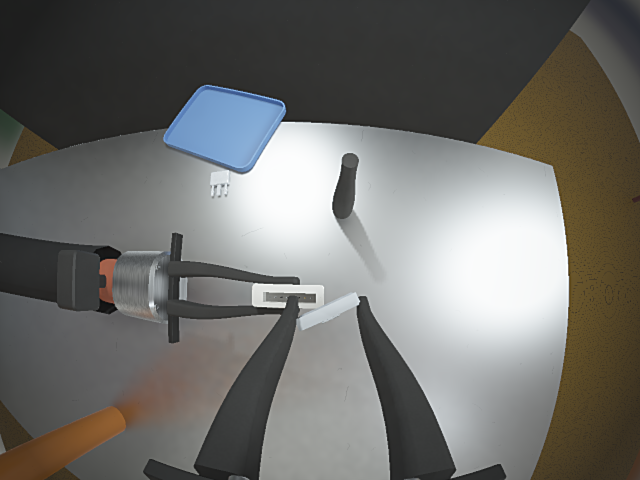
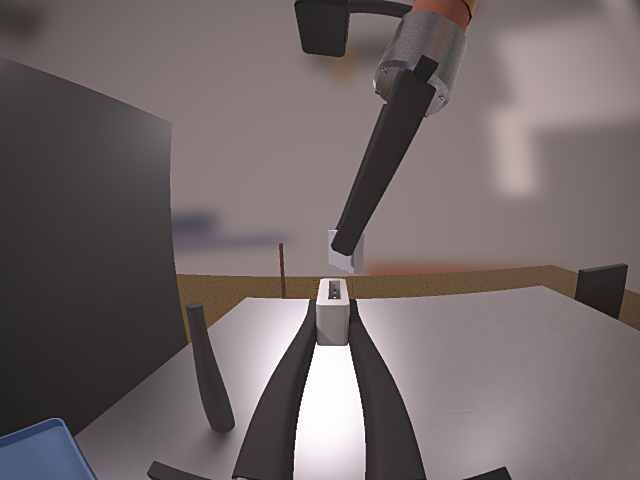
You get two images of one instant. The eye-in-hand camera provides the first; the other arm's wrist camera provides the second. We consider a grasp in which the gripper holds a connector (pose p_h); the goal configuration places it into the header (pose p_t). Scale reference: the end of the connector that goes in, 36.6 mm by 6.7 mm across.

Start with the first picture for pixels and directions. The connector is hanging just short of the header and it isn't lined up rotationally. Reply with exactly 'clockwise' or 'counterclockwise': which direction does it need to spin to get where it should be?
clockwise
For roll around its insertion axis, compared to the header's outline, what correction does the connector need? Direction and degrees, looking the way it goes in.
Clockwise 25°
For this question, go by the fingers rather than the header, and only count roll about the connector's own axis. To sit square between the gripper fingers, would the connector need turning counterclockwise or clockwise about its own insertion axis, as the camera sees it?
Clockwise
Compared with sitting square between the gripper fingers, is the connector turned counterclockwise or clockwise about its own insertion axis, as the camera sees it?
Counterclockwise
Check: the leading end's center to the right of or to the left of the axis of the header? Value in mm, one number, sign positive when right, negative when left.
26
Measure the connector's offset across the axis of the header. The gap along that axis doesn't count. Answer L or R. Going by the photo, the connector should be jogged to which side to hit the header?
L
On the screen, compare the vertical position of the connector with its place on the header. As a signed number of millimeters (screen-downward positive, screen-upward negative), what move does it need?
-7 mm
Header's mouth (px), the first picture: (288, 297)
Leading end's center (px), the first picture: (327, 308)
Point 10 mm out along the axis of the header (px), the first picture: (286, 298)
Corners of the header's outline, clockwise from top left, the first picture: (262, 292), (315, 293), (315, 303), (262, 301)
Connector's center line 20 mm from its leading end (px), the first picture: (327, 311)
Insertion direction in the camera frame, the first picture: [0.03, 0.18, 0.98]
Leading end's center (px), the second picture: (344, 268)
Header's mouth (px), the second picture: (334, 289)
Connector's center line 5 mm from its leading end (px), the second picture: (344, 260)
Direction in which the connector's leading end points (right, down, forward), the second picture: [0.01, 0.99, 0.11]
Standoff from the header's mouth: 6 mm
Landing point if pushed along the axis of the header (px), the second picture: (344, 277)
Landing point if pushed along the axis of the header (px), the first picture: (327, 308)
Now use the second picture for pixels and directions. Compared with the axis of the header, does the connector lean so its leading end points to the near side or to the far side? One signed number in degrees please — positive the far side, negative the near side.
0
